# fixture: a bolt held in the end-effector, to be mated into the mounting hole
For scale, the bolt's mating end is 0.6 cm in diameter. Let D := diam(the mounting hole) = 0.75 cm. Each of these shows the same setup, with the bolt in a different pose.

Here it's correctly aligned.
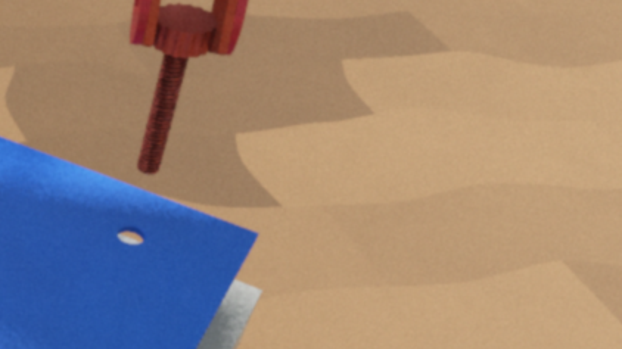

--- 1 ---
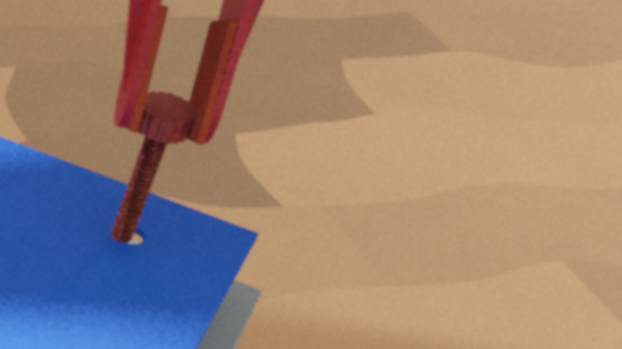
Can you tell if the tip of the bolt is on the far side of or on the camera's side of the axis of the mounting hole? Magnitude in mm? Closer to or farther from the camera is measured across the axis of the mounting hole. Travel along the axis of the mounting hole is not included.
3 mm to the camera's side

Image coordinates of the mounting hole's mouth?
[131, 233]

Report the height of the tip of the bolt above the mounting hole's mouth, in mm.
1

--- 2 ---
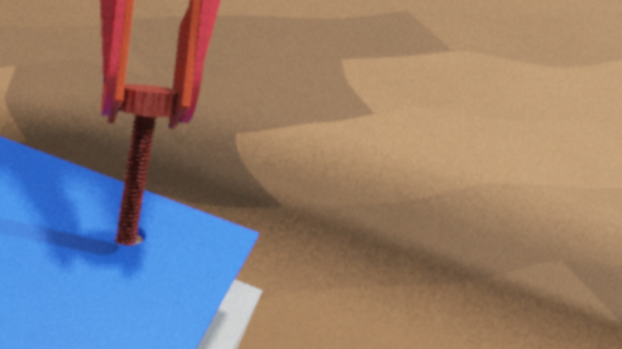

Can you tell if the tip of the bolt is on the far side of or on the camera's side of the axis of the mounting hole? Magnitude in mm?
8 mm to the camera's side

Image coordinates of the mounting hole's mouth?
[131, 233]

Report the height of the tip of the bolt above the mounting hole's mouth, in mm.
3

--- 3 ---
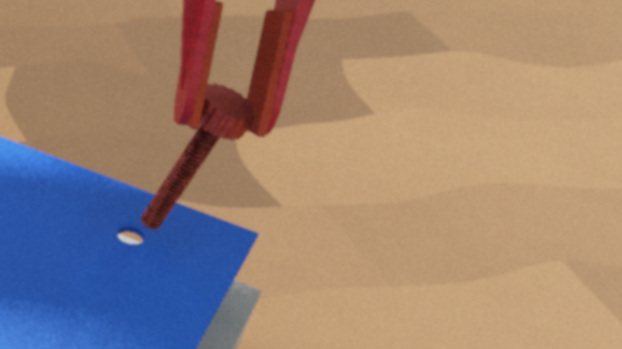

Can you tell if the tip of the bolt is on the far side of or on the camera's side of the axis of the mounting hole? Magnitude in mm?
2 mm to the far side

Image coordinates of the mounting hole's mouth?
[131, 233]

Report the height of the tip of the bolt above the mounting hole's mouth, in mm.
4

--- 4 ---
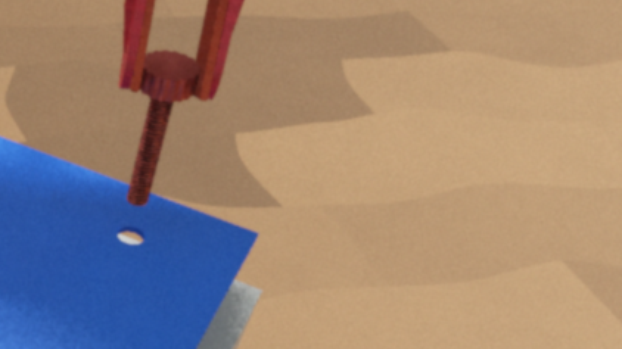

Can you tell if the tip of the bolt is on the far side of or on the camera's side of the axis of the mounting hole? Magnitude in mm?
4 mm to the far side

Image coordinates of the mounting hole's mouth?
[131, 233]

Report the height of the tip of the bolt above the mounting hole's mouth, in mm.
8

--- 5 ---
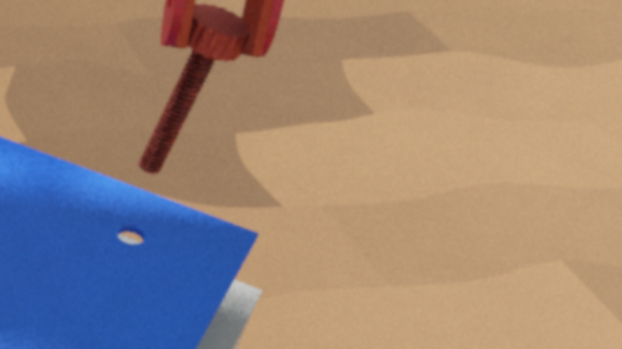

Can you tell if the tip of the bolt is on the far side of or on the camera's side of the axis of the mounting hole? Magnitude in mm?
2 mm to the camera's side

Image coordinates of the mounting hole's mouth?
[131, 233]

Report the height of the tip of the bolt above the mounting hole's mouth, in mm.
23

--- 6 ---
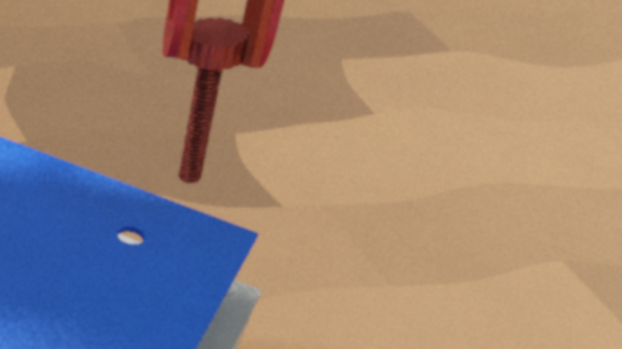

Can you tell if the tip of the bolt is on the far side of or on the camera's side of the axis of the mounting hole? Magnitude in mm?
6 mm to the far side

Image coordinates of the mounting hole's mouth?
[131, 233]

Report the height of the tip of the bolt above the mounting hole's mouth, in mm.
18
